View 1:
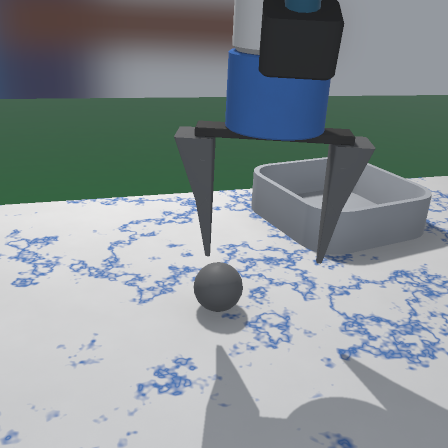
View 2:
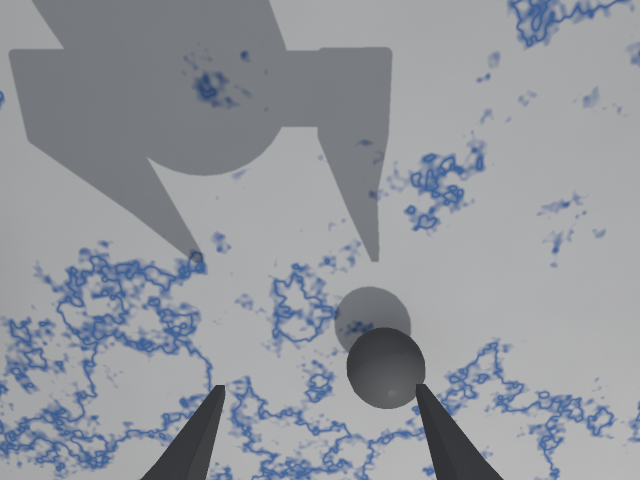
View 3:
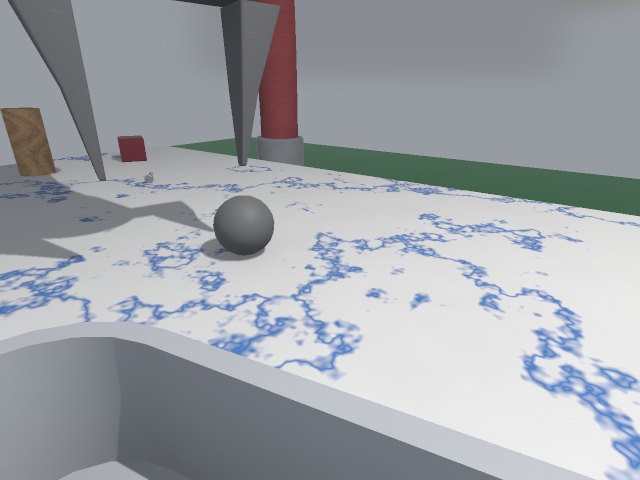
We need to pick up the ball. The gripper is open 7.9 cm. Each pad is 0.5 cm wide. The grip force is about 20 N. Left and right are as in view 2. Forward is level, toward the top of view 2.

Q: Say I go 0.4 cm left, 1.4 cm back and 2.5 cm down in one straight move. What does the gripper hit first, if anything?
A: The ball
